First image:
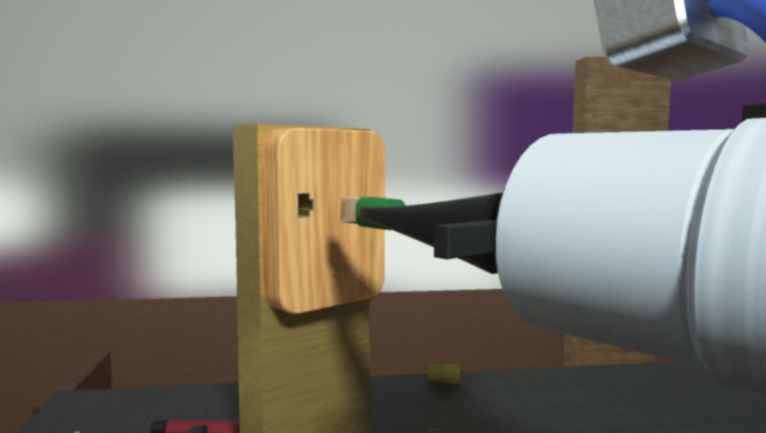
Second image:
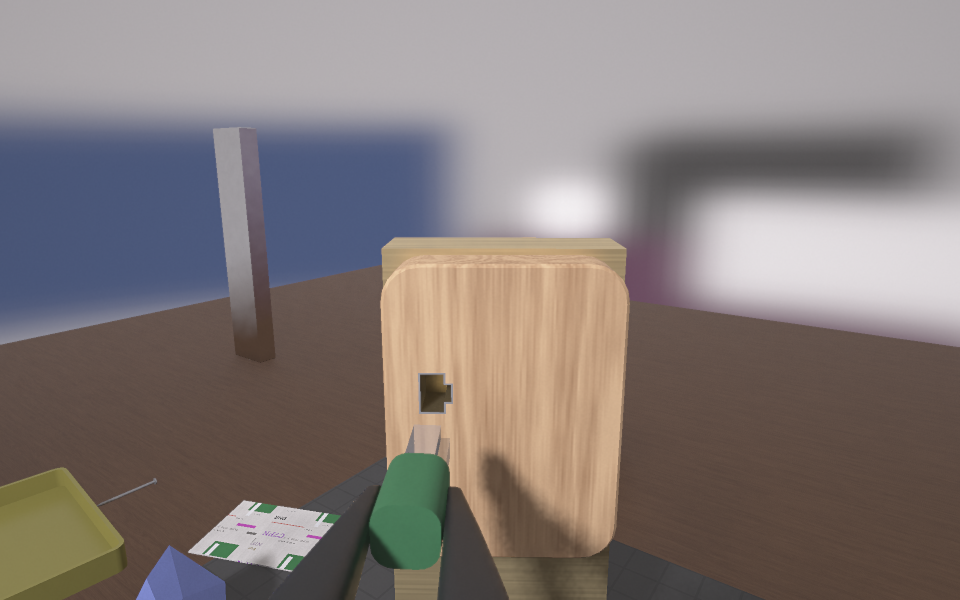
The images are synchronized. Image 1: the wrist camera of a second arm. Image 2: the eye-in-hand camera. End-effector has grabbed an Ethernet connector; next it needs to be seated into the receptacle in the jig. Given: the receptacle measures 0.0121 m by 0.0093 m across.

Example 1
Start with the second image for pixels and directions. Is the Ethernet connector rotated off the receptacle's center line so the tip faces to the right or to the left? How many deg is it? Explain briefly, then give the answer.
Tip at (427,446)
30 mm back along its center line: (409,522)
If it were straight, that would be at (411,522)
The difference has a component of 2.8 px to the left
At about 5.17 px/mm, that's 2.8 / 5.17 = 0.5 mm
Its rear end leans asin(0.5 / 30) = 1° that way, so its tip points to the right
Answer: right, 1 degree

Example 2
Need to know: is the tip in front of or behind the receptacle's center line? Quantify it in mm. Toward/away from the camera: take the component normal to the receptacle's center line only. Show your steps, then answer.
The second image: tip at (427,446), receptacle at (432,393)
The first image: tip at (345,209), receptacle at (303,205)
Let g be the gap along the axis, d the offset away from the second image's camera, and s the offset to the right in the second image
s ≈ 2.0 mm
In the second image it looks 12.6 mm out along the axis: 0.41 g + 0.91 d - 0.01 s = 12.6
In the first image it looks 20.1 mm out along the axis: 0.57 g - 0.06 d + 0.82 s = 20.1
Solving: g = 32.3 mm, d = -0.7 mm
Answer: in front, 0.7 mm

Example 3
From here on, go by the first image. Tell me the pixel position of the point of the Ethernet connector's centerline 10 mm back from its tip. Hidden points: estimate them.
(359,210)

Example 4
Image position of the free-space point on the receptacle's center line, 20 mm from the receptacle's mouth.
(327,208)

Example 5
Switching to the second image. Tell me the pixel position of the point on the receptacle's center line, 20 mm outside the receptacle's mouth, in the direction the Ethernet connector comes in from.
(424,423)

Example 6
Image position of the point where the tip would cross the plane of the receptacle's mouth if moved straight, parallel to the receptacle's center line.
(438,393)

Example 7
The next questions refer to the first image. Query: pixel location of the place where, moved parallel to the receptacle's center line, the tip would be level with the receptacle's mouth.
(306,205)
